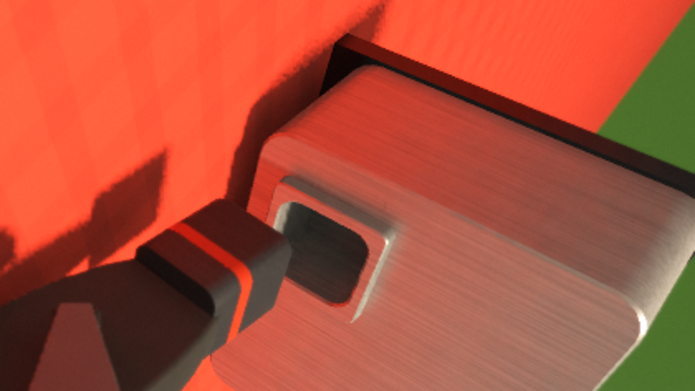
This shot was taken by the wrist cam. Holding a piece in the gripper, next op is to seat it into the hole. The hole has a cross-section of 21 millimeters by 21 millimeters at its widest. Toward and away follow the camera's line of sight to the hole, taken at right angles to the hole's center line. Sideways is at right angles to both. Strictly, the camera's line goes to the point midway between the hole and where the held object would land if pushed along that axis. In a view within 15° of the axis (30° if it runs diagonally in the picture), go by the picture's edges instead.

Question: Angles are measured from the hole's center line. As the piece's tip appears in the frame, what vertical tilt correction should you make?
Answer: Tip tilted up

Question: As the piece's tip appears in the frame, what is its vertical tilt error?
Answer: Tip tilted down

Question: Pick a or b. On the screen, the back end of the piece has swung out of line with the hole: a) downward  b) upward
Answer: b

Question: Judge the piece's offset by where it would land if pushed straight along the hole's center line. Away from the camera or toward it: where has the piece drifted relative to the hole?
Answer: Toward it

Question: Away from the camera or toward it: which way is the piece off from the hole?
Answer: toward

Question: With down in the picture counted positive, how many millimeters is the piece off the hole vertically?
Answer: -9.6 mm

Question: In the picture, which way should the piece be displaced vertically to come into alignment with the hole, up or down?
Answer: Down

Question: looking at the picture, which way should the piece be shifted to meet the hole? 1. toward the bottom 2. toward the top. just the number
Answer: 1
